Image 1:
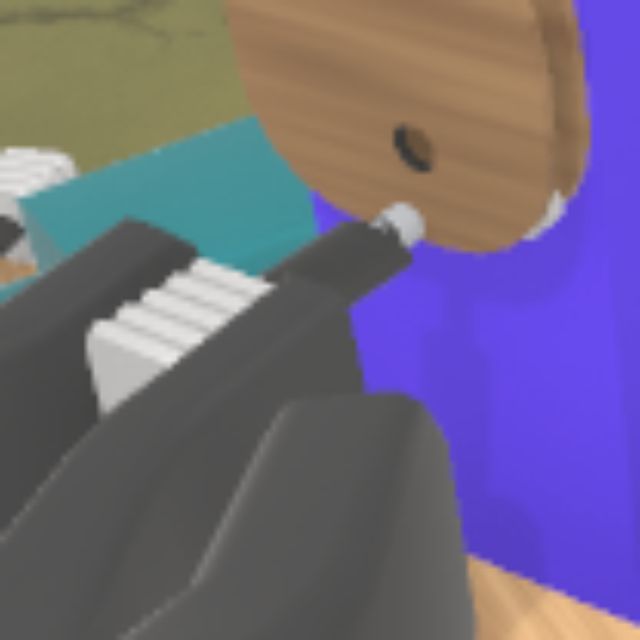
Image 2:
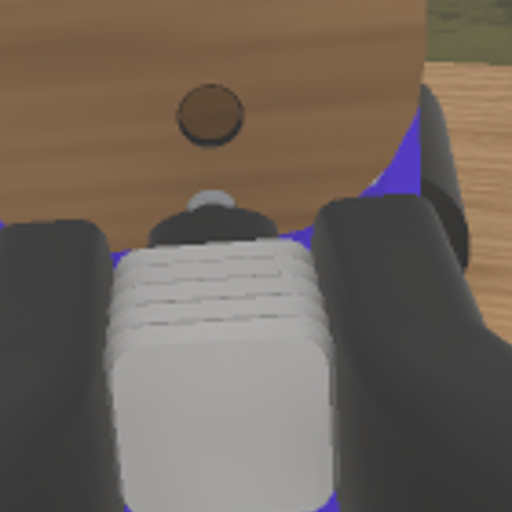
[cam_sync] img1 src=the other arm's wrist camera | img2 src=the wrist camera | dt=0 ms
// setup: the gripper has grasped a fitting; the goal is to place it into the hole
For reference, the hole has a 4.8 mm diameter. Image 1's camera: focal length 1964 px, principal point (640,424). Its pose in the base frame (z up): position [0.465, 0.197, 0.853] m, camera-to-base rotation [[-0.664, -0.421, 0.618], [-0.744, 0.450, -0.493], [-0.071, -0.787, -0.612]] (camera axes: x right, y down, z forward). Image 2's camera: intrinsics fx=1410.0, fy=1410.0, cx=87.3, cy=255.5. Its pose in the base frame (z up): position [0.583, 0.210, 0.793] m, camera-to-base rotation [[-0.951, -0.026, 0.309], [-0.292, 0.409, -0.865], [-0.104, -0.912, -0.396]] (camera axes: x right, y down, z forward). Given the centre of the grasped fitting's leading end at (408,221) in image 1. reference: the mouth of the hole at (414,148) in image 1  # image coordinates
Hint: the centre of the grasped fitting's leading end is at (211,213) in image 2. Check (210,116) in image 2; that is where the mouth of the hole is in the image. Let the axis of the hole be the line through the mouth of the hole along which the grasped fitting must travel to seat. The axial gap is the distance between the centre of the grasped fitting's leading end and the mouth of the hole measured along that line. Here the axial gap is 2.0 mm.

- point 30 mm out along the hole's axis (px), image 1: (197,303)
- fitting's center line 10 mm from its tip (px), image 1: (340,267)
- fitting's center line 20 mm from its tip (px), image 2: (217,315)
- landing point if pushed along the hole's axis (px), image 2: (210,204)
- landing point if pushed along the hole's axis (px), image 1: (420,212)

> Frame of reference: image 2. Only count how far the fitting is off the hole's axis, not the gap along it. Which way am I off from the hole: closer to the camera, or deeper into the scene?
Deeper into the scene.

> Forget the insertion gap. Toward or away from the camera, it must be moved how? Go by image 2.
Toward the camera

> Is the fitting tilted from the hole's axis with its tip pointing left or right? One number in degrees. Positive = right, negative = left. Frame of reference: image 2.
0.5

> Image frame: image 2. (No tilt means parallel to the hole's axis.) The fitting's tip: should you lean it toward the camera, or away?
toward

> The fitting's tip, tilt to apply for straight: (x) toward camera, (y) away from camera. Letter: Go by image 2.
x
